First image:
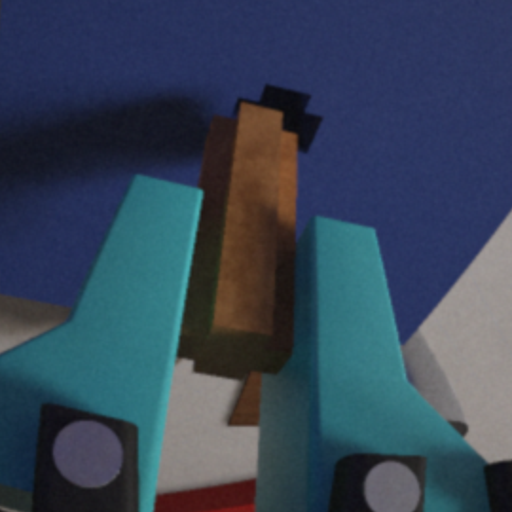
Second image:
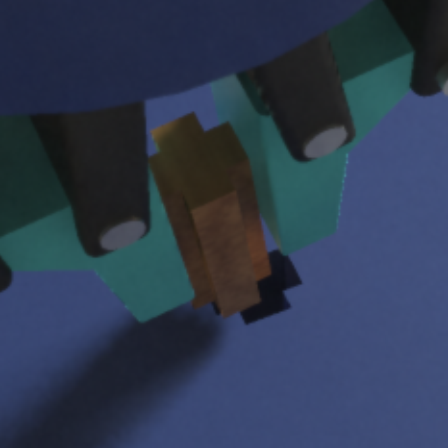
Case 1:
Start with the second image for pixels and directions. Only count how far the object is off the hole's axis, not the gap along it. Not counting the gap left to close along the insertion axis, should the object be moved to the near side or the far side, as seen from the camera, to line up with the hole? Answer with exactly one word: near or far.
far
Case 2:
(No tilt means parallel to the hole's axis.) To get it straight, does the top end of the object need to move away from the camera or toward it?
Away
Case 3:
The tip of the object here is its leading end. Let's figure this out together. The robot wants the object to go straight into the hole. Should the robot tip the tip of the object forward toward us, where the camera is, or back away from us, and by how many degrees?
Forward toward us, 9 degrees.
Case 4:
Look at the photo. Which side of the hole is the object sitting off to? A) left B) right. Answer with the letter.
A
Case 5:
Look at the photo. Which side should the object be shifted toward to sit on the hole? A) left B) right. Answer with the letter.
B
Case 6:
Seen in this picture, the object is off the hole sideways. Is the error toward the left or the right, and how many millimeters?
Toward the left, 3.4 mm
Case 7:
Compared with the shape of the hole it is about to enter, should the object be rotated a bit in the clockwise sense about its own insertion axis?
Yes
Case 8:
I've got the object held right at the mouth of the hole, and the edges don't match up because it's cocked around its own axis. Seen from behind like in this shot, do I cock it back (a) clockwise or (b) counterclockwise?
a
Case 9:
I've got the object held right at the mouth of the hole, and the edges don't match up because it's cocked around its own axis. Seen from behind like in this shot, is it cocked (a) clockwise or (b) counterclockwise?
b
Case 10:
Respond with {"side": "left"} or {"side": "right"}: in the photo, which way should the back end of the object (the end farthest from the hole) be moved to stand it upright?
{"side": "right"}
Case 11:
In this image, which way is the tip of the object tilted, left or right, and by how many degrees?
Right, 3 degrees
